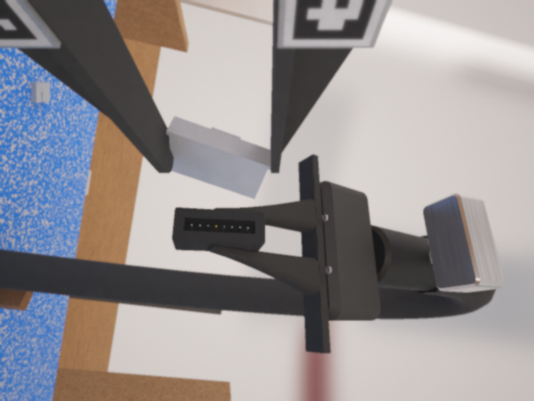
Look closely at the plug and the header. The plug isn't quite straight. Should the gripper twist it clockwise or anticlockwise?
anticlockwise

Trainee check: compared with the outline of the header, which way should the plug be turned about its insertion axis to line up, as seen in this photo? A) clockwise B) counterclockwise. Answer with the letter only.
B

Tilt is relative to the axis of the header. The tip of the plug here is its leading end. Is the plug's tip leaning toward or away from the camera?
It's leaning toward the camera.

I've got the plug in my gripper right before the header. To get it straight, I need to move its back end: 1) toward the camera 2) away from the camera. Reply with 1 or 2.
1

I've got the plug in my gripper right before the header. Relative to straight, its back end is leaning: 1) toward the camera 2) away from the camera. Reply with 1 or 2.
2

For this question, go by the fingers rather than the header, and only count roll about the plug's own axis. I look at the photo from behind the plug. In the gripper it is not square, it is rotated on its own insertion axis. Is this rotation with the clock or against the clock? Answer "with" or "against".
with

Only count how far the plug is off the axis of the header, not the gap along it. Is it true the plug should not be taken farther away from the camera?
Yes

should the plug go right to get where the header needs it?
yes
